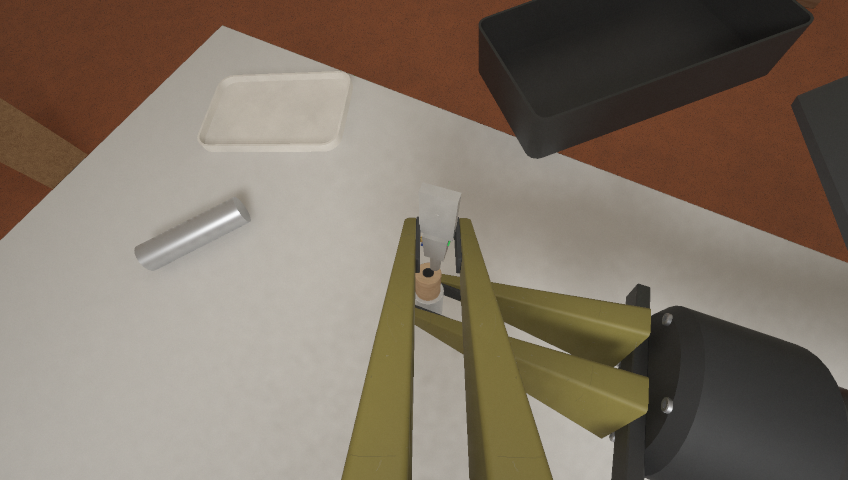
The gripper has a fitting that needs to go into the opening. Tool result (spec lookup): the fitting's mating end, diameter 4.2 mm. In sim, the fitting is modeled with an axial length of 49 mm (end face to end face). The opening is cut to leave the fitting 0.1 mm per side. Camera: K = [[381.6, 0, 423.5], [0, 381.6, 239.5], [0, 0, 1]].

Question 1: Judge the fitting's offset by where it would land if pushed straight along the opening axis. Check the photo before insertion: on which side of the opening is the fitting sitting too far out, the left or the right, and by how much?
The right, 2.7 mm

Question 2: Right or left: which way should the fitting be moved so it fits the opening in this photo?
left

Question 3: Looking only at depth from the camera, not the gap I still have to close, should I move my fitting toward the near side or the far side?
Toward the far side.

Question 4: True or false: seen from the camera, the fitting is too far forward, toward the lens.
True

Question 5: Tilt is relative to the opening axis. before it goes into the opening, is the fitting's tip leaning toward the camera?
no

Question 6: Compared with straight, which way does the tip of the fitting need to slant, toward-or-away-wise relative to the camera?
Toward the camera
